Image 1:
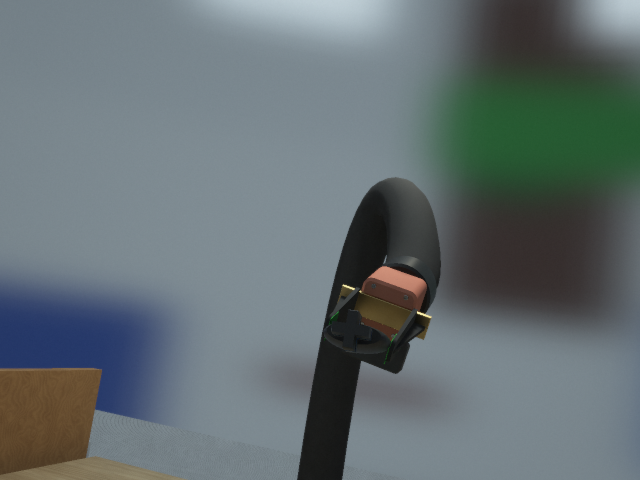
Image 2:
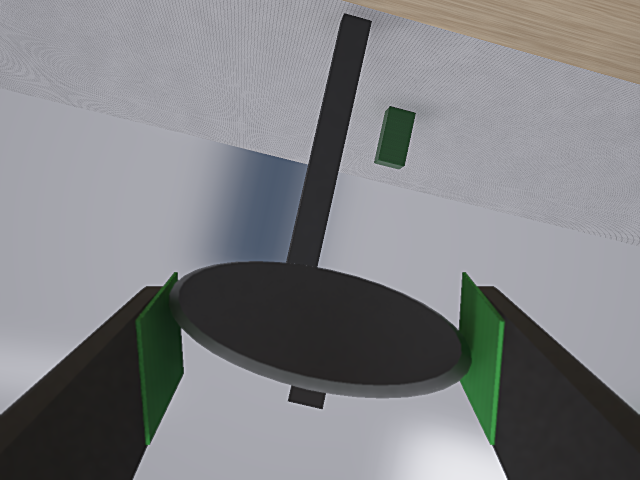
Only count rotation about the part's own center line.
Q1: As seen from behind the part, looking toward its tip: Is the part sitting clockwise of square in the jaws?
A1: Yes

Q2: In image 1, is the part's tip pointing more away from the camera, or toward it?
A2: Toward

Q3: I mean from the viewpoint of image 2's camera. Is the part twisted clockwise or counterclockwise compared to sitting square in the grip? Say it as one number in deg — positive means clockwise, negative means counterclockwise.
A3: 13

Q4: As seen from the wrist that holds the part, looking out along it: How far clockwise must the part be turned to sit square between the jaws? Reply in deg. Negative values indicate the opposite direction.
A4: -13

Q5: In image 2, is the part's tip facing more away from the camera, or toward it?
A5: Away
